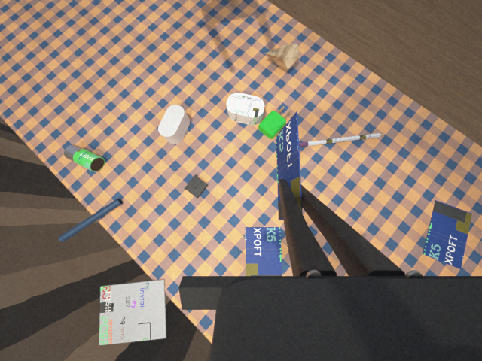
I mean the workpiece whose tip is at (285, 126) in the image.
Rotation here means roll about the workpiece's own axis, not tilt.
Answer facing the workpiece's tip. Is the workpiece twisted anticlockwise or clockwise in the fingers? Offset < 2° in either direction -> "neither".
Anticlockwise
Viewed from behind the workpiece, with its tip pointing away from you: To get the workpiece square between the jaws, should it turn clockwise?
No
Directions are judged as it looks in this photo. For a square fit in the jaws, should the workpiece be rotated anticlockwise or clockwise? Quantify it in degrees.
Anticlockwise, 7.1°
